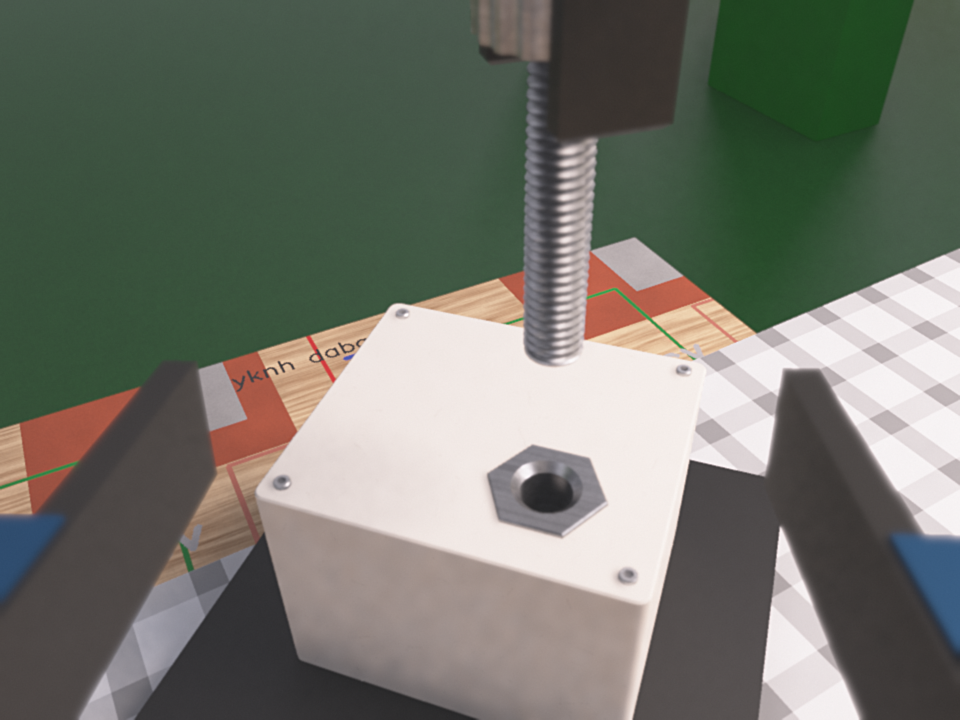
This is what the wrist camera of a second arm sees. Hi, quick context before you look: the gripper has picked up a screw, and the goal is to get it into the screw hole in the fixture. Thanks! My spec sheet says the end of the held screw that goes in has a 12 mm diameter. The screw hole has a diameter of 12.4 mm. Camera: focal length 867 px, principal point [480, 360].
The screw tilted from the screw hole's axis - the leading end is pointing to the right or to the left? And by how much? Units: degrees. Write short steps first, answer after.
Leading end at [552, 349]
30 mm back along its center line: [558, 216]
If it were straight, that would be at [559, 216]
The difference has a component of 0.7 px to the left
At about 5.72 px/mm, that's 0.7 / 5.72 = 0.1 mm
Its tail end leans asin(0.1 / 30) = 0° that way
Answer: 0°
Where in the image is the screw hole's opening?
[546, 486]
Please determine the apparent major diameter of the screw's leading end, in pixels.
58 px
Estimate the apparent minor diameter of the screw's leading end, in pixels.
36 px
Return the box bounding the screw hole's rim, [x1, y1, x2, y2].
[519, 466, 573, 507]
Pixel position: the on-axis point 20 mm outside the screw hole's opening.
[549, 421]
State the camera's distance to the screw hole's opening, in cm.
19.9 cm
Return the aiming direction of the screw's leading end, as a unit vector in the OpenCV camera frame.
[0.02, 0.77, 0.64]
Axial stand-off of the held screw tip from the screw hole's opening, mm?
39.4 mm
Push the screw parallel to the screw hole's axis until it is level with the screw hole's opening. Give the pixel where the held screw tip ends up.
[546, 486]
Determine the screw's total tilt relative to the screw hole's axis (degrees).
0°
